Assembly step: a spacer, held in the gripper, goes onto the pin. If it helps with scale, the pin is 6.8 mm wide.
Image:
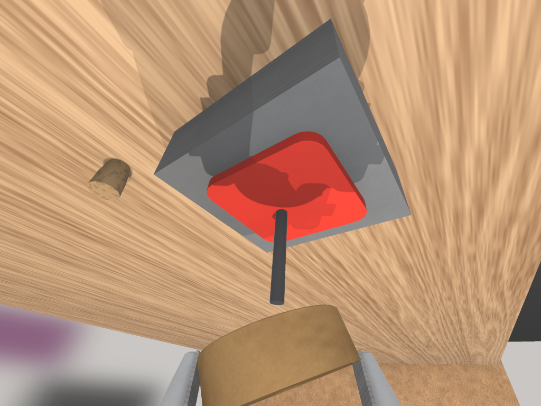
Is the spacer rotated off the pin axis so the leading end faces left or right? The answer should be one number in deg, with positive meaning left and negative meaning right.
21
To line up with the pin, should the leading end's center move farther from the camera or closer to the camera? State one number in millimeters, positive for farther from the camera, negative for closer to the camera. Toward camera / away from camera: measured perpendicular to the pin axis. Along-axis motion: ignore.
33.6
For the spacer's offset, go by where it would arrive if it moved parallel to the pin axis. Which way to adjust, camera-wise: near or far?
Far.
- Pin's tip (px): (276, 302)
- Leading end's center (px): (271, 335)
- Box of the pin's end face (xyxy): [269, 300, 284, 305]
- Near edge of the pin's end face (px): (277, 300)
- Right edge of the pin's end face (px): (284, 303)
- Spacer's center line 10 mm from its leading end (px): (281, 372)
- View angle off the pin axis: 74°
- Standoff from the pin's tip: 19.2 mm
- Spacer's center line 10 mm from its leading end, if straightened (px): (268, 374)
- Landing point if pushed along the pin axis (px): (274, 274)
